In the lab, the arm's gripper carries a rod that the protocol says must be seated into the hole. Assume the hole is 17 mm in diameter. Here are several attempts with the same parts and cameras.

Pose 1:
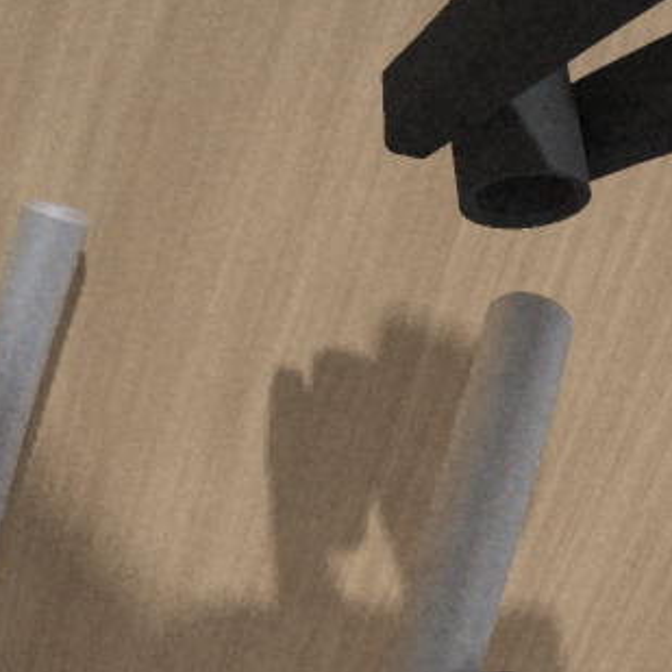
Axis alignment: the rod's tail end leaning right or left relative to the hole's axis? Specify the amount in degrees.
20.1° left

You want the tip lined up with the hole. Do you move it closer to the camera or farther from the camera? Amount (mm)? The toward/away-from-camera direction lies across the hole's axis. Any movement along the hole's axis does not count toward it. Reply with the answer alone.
11 mm closer
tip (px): (534, 306)
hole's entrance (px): (525, 201)
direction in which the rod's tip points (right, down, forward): [0.29, -0.95, 0.07]

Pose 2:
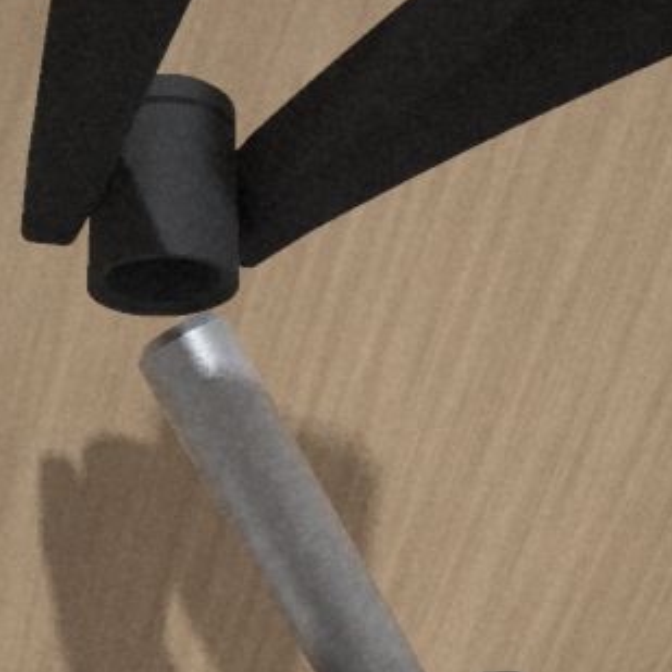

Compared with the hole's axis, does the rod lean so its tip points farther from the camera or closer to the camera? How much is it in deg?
14.5° closer

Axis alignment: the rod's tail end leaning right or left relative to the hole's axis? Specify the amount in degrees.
28.6° right

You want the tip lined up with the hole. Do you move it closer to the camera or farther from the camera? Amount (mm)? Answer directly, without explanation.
6 mm closer
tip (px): (175, 330)
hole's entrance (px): (163, 287)
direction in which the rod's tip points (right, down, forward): [-0.48, -0.85, -0.19]

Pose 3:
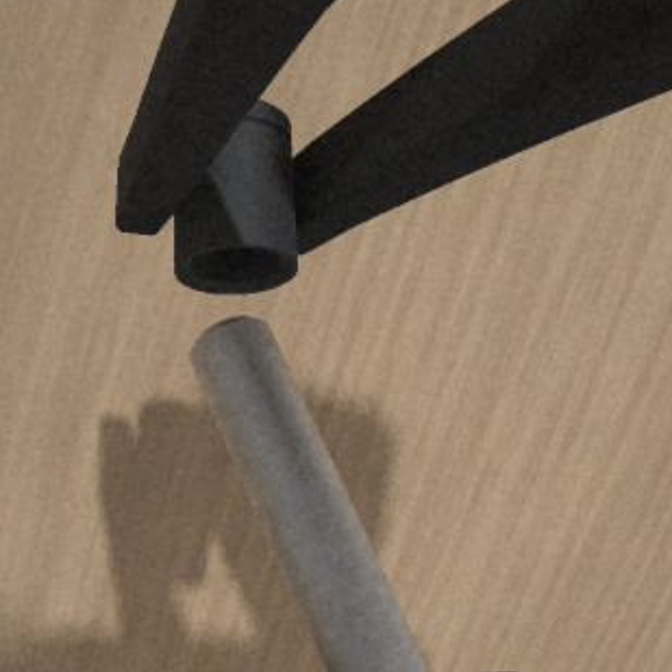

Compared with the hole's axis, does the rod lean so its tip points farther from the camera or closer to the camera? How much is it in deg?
5.0° farther

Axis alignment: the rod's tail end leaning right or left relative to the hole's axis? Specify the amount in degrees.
20.4° right

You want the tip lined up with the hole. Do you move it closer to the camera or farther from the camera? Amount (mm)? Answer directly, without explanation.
1 mm farther
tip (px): (224, 333)
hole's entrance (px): (236, 271)
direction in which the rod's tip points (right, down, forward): [-0.41, -0.90, 0.14]

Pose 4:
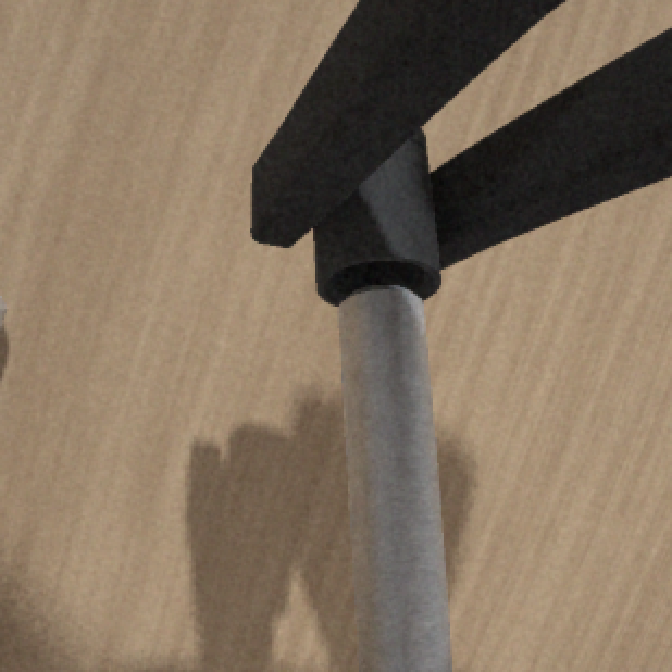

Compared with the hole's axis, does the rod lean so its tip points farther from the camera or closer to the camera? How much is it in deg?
0.0°

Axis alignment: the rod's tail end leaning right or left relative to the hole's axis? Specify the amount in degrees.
0.0°

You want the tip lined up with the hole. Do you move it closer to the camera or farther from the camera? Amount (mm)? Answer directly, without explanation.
0 mm
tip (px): (380, 298)
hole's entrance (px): (379, 285)
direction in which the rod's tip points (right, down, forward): [-0.05, -0.99, 0.15]

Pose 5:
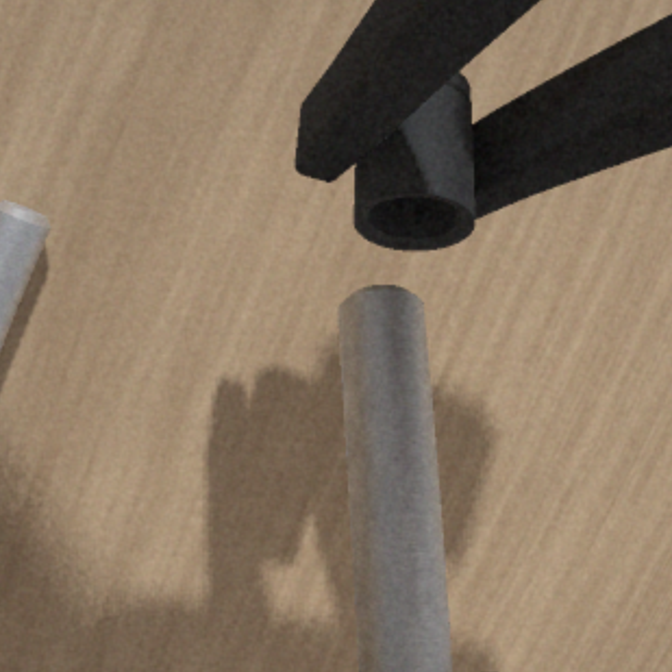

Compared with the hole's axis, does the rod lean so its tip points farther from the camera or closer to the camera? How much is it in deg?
0.3° farther

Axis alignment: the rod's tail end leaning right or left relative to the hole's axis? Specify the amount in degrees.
4.9° right

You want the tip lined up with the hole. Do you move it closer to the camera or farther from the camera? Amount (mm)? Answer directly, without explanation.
1 mm farther
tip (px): (380, 298)
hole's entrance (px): (414, 223)
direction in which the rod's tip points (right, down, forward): [-0.05, -0.99, 0.15]

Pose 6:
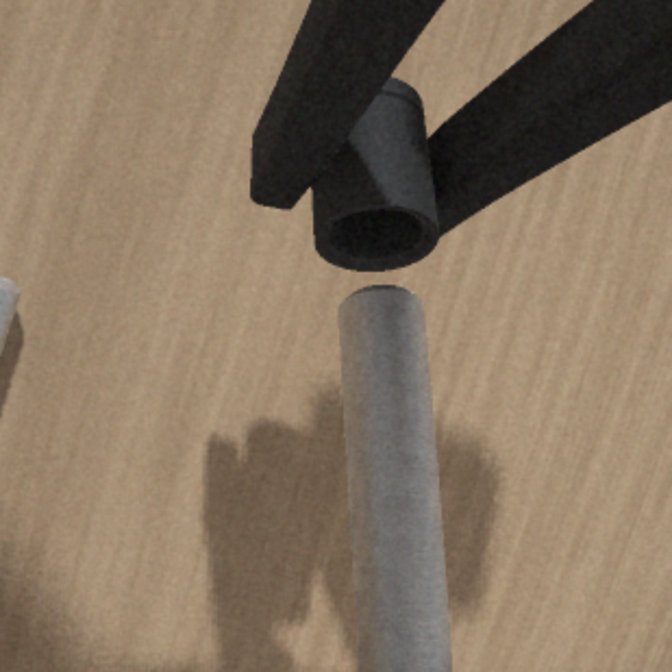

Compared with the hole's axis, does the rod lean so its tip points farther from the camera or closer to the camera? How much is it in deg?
4.4° closer

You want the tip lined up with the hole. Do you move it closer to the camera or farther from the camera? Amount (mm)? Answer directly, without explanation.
3 mm closer
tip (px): (380, 298)
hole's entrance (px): (376, 240)
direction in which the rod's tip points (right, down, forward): [-0.05, -0.99, 0.15]

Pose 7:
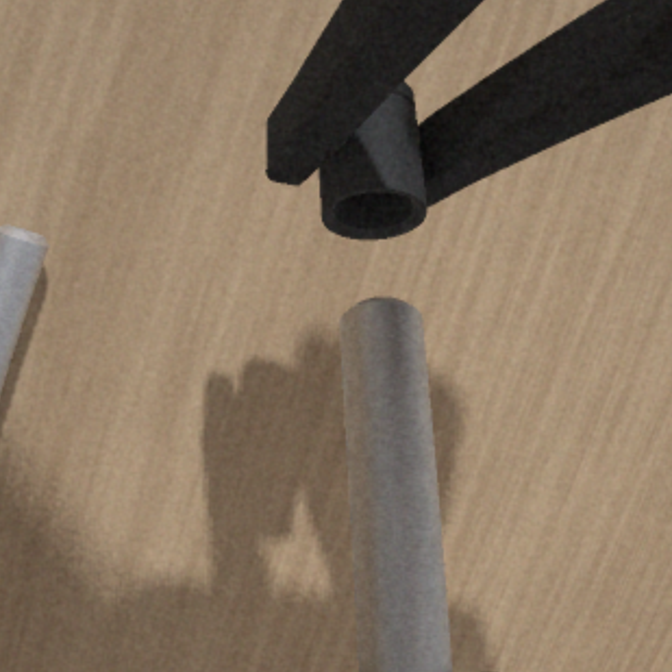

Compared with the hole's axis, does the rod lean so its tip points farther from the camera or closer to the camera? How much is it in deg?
5.5° farther

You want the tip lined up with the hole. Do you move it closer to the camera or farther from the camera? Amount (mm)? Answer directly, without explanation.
17 mm farther
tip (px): (380, 312)
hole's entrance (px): (374, 215)
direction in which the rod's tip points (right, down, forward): [-0.05, -0.97, 0.24]

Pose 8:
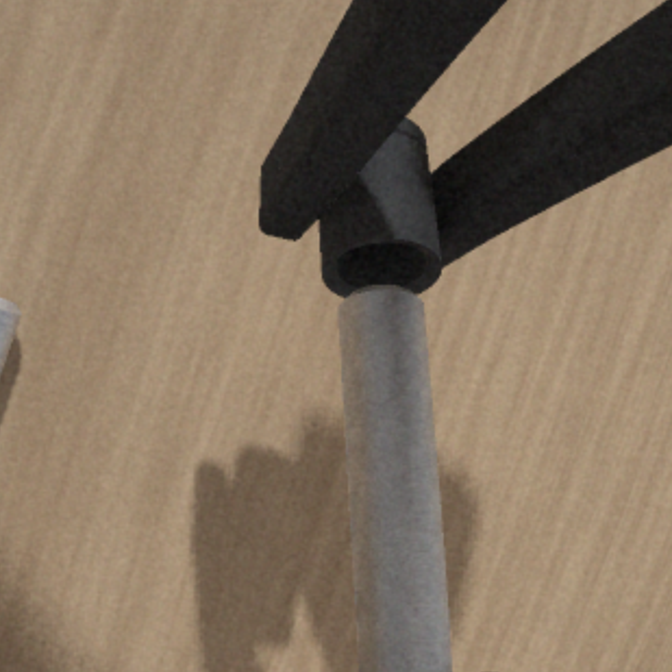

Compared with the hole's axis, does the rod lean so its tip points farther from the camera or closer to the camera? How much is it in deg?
6.0° closer

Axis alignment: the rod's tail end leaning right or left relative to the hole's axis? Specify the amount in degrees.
0.3° left

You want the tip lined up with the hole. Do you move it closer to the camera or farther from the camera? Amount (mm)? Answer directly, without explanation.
4 mm farther
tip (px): (380, 298)
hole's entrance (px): (381, 272)
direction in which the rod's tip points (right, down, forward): [-0.05, -0.99, 0.15]
